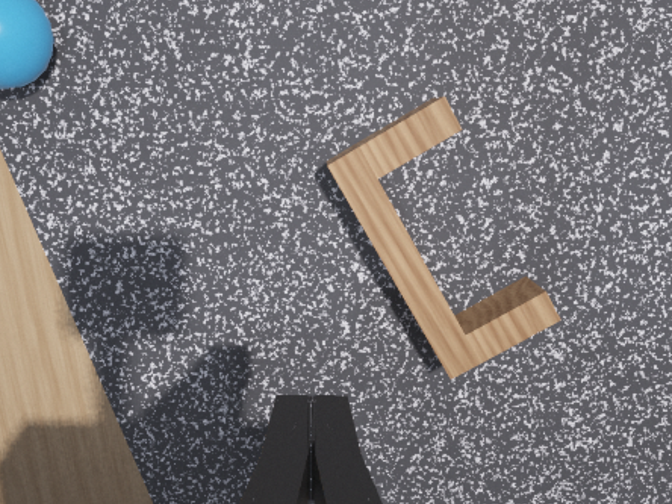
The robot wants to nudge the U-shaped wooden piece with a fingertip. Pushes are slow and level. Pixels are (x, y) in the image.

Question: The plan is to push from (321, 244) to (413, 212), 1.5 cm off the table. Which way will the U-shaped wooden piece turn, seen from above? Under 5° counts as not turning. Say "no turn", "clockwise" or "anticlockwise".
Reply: clockwise
